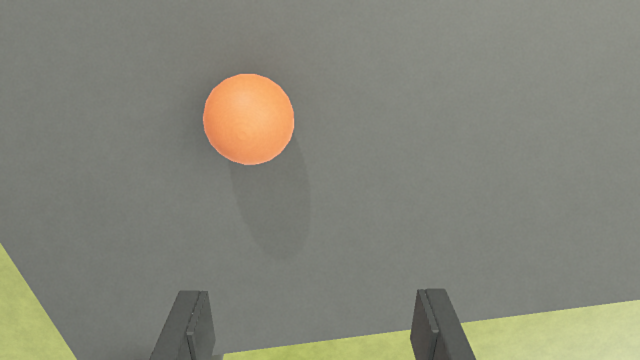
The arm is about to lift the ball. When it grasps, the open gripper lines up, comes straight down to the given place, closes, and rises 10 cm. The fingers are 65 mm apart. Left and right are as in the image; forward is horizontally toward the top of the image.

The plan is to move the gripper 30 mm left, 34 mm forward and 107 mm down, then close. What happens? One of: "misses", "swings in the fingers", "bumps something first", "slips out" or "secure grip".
secure grip
